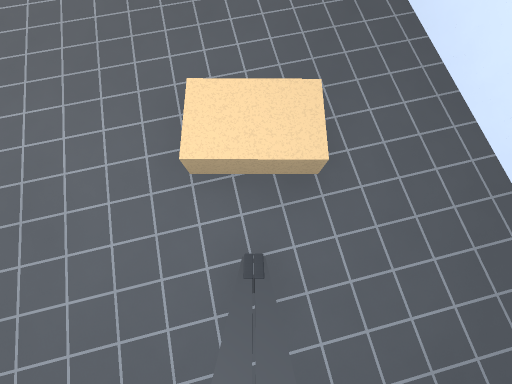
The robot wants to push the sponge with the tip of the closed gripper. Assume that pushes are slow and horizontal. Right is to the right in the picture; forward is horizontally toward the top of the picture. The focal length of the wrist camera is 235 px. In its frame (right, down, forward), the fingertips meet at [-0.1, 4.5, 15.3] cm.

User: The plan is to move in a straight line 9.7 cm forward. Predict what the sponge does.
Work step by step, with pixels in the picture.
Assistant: The push goes from [253, 261] to [254, 129].
In the picture, it goes mostly up.
The center of mass is at [254, 127].
The push's line passes through the center of mass.
Pushing up, through the center of mass, slides it with almost no turn.
Answer: It slides along with almost no turn.

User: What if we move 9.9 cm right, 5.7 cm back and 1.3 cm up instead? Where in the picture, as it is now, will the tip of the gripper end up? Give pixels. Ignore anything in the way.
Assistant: [440, 374]

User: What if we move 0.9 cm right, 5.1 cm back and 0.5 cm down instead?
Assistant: [268, 348]

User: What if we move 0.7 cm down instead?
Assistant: [253, 261]

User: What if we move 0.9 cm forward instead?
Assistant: [253, 246]
